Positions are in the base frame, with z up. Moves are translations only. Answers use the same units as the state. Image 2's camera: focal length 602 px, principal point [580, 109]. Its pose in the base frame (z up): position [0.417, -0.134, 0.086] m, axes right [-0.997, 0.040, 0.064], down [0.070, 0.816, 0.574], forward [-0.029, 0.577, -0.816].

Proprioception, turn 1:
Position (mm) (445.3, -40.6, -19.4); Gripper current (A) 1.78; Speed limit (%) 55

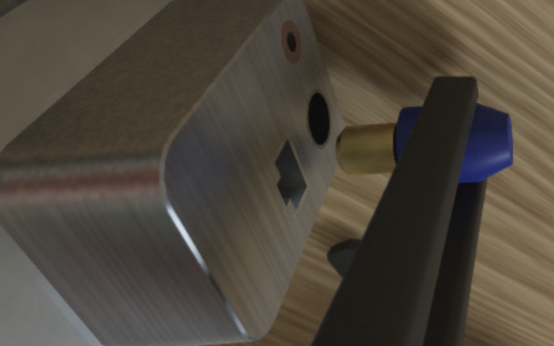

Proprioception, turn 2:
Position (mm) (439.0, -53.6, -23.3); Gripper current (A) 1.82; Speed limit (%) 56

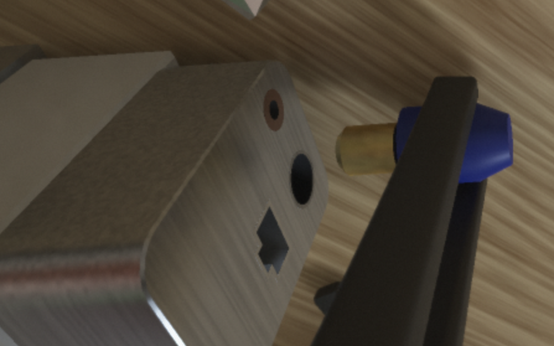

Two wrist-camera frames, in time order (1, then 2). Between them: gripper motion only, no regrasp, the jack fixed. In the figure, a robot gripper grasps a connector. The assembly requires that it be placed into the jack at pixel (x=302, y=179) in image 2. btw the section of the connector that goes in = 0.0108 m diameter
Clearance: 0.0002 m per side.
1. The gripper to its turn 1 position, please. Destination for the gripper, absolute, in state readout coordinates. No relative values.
(445.3, -40.6, -19.4)
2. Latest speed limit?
56%
